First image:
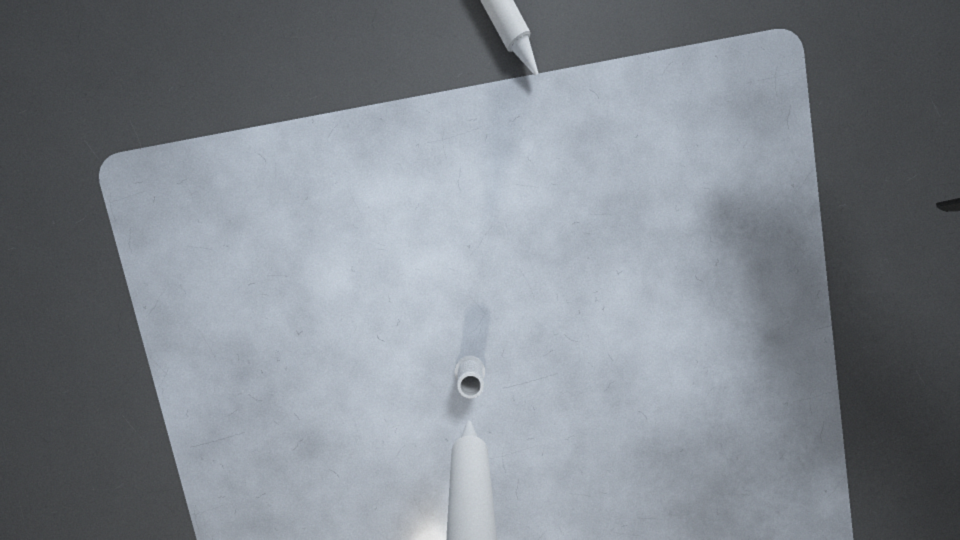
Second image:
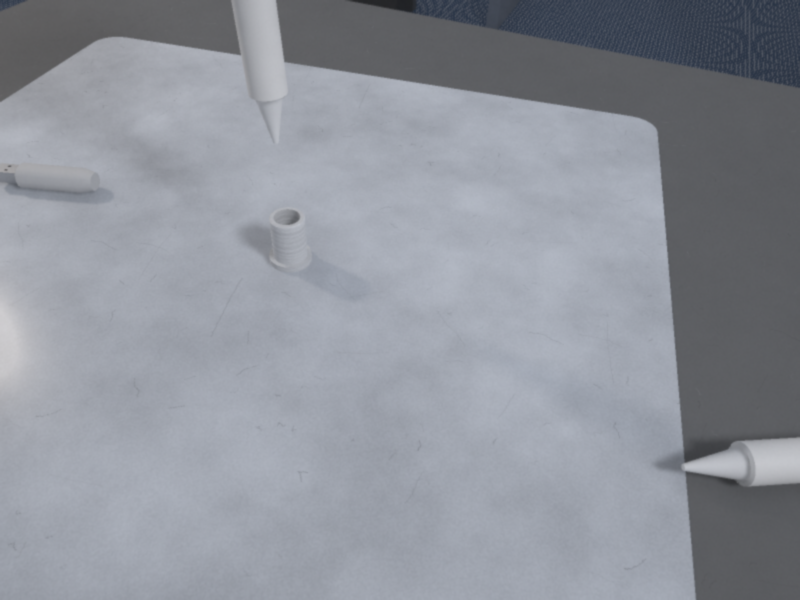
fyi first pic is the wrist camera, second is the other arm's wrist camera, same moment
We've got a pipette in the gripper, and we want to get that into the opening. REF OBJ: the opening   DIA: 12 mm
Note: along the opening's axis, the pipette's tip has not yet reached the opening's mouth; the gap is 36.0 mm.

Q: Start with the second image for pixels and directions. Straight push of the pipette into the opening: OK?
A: No. Swing the pipette's tail end 3 degrees right and 2 degrees to the near side, pivoting on its tip. Shift the pipette 2 mm right and 3 mm to the near side. Then guide it straight in.
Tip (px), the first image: [469, 422]
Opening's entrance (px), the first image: [470, 385]
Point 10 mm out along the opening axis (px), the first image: [470, 393]
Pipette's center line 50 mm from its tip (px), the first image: [470, 509]
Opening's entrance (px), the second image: [286, 217]
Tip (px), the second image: [275, 142]
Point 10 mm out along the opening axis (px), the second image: [285, 198]
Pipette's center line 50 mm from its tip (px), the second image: [256, 16]
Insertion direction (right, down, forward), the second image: [-0.04, 0.72, 0.69]
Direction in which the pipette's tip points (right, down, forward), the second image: [0.01, 0.74, 0.67]
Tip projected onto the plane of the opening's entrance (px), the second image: [283, 213]
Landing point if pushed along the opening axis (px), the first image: [468, 390]
